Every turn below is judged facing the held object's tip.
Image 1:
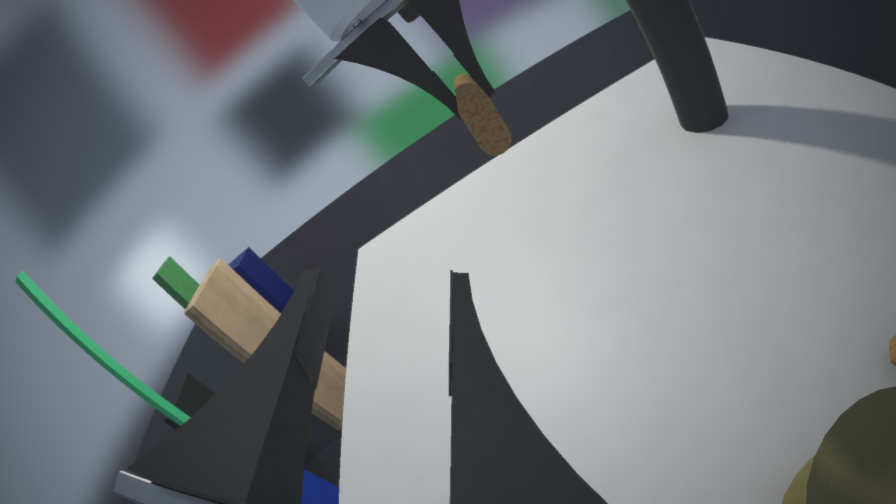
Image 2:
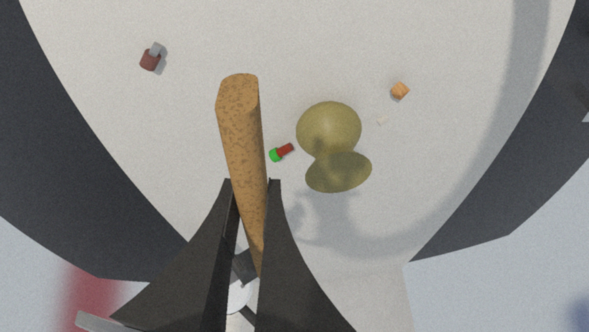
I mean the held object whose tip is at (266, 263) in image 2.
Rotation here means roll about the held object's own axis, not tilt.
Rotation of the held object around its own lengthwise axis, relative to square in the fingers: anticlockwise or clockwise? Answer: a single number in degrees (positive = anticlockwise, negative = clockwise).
-6
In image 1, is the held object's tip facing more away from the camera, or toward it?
Toward
